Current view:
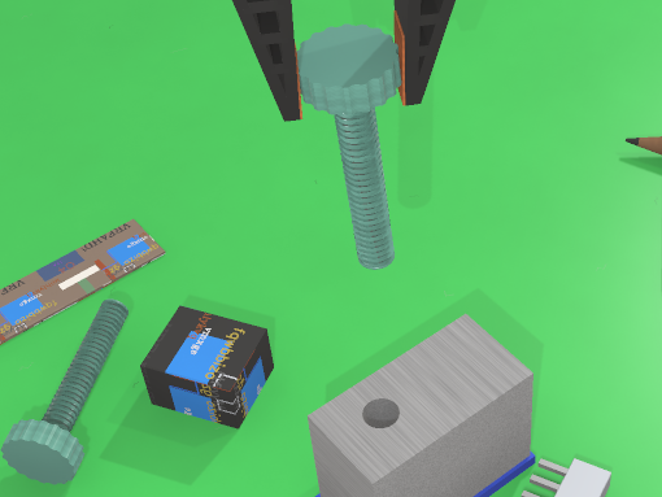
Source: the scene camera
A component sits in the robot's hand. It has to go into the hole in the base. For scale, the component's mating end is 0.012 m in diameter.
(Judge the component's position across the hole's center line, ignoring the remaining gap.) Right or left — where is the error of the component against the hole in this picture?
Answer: Right
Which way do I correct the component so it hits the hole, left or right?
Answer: left
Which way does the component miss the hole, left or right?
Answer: right
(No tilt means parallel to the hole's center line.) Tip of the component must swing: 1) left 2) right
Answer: 1
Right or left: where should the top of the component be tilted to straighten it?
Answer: right
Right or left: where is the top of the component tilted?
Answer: left
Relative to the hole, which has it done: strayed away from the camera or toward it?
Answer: away
